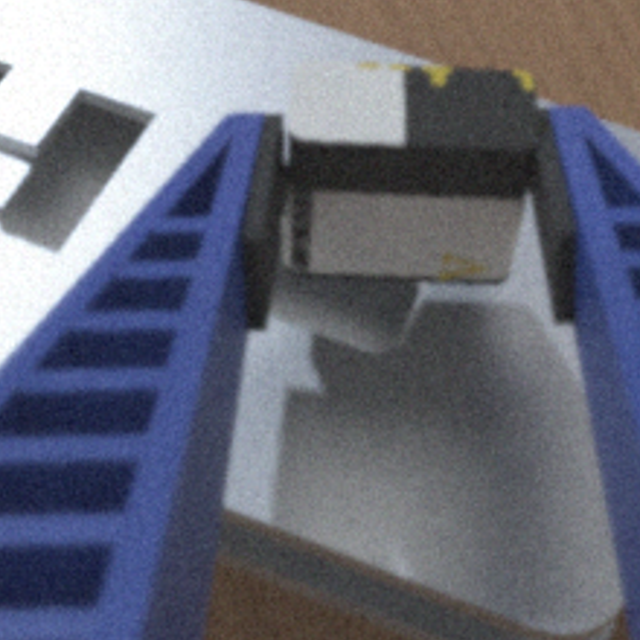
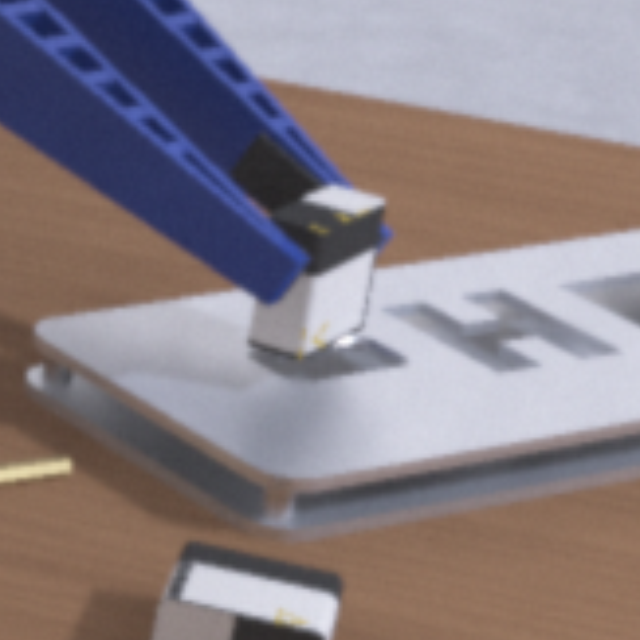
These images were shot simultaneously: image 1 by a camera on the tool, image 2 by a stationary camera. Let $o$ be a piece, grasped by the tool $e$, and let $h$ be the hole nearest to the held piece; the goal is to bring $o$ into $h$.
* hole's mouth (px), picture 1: (300, 272)
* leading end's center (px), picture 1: (396, 242)
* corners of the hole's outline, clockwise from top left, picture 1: (218, 197), (427, 271), (389, 353), (170, 272)
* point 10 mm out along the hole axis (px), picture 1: (305, 212)
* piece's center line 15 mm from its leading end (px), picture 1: (409, 150)
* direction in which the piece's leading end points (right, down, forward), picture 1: [-0.10, 0.69, 0.72]
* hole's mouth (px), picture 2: (328, 358)
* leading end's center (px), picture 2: (306, 336)
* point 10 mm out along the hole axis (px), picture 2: (340, 301)
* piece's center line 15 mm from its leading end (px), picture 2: (320, 248)
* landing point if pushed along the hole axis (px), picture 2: (298, 372)
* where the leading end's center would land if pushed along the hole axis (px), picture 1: (391, 279)
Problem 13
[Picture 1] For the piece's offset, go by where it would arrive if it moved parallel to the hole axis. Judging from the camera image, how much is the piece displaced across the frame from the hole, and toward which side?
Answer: 9.8 mm toward the right
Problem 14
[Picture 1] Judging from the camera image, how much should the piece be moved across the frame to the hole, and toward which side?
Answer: 9.8 mm toward the left
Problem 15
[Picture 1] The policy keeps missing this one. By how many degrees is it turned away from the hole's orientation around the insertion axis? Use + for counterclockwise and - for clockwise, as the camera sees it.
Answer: 21°
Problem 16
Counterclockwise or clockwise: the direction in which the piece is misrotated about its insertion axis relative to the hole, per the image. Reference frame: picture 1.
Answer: counterclockwise
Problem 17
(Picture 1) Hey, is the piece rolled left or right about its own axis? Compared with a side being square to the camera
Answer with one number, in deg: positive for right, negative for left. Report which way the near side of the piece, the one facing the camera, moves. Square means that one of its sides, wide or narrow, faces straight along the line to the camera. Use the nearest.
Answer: +6
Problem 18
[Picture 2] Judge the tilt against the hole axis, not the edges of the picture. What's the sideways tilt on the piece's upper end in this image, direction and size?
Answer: Left, 2°
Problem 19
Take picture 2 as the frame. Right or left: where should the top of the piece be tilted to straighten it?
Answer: right
